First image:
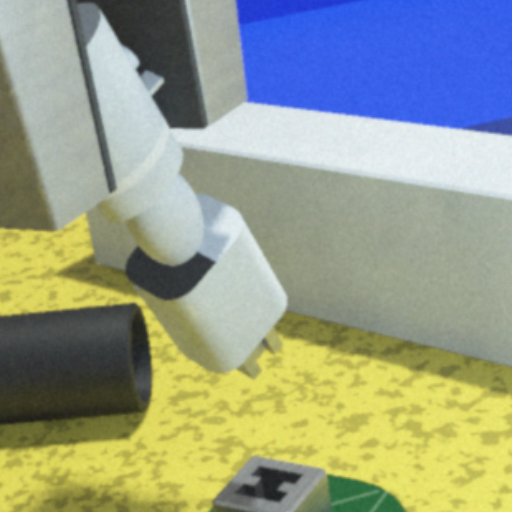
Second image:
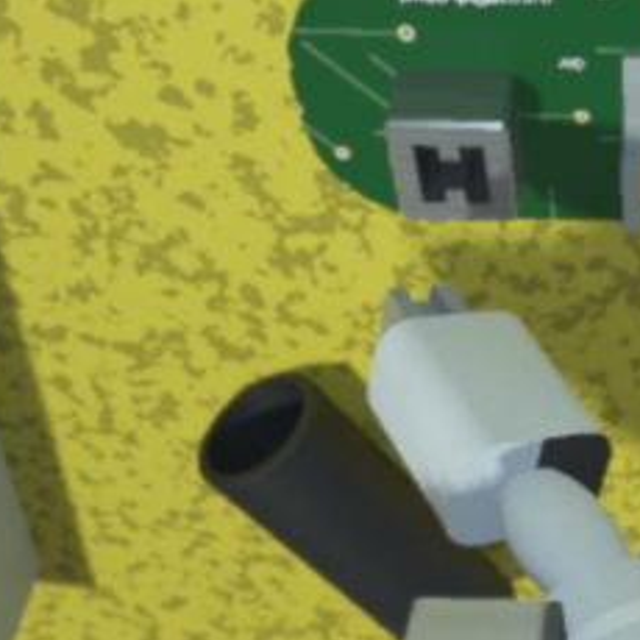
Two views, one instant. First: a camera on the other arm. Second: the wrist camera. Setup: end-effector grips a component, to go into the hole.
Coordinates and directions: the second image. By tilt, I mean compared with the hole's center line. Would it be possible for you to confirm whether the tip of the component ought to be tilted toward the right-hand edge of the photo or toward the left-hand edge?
It ought to be tilted toward the right-hand edge.

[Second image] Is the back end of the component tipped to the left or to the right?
right

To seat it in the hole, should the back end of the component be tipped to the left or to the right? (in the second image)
left

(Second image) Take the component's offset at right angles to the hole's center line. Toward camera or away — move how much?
1 mm toward the camera.

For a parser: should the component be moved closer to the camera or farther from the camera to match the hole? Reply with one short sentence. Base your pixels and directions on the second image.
It should be moved closer to the camera.

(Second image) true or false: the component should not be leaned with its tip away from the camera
true

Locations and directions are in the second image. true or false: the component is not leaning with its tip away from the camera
false

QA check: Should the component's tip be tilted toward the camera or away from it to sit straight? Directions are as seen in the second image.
The tip should be tilted 11.7° toward the camera.

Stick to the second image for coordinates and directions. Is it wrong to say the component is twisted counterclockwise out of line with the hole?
Yes

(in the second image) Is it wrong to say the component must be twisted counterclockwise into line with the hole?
No

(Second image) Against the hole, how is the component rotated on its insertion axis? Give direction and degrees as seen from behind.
Clockwise 18.6°

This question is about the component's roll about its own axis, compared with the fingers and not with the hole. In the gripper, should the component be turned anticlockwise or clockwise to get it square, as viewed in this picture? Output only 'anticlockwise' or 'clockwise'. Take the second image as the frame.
anticlockwise

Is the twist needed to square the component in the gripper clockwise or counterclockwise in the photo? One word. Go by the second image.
counterclockwise

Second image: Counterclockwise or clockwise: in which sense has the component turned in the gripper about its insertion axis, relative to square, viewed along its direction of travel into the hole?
Clockwise

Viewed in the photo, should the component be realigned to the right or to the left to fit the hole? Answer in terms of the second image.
Right

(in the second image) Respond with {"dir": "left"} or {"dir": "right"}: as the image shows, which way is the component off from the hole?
{"dir": "left"}

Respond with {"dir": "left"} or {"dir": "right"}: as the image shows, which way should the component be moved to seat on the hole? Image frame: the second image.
{"dir": "right"}
